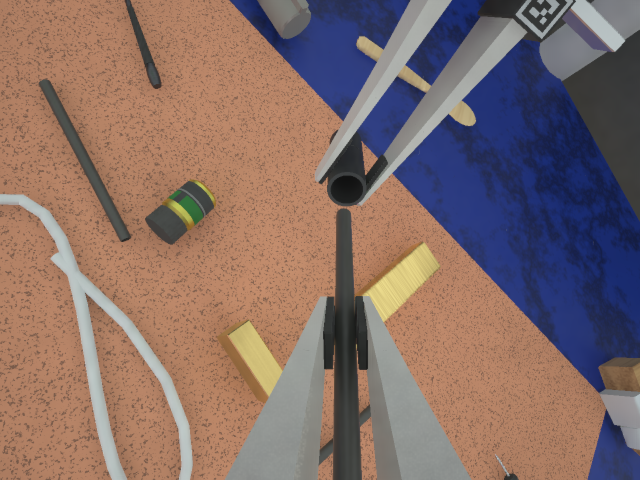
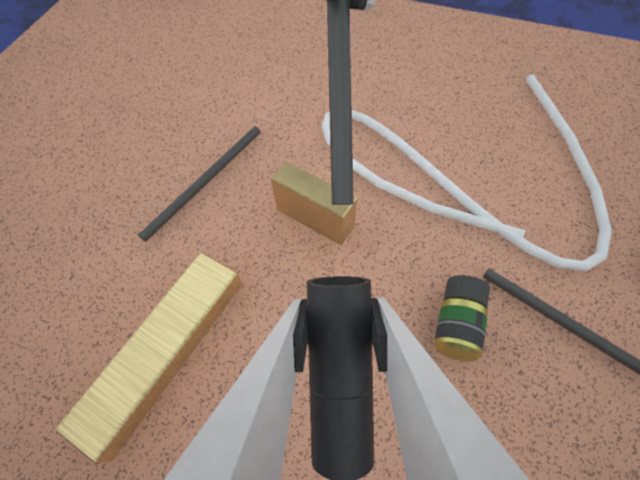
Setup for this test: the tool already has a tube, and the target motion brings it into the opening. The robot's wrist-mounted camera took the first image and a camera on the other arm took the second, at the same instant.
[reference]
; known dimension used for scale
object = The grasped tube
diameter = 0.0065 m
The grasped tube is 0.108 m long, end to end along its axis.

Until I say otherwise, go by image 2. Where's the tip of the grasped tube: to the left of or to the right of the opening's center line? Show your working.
Tip at [342, 204], opening at [338, 280]
Gap along the axis ≈ 22.5 mm
Pushed straight in, it lands at [344, 280]
Its miss has a component of 5.8 px to the right
Scale that way ≈ 3.38 px/mm
Offset = 5.8 / 3.38 = 1.7 mm
Answer: Right
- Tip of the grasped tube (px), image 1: [343, 214]
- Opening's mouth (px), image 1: [346, 189]
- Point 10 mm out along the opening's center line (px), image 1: [347, 200]
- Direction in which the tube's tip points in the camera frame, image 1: [0.04, -0.61, 0.79]
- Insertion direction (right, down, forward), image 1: [0.04, -0.61, 0.79]
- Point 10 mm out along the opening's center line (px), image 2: [337, 247]
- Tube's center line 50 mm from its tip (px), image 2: [338, 29]
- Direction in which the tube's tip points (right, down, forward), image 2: [0.03, 1.00, 0.06]
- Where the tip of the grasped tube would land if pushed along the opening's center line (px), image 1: [343, 188]
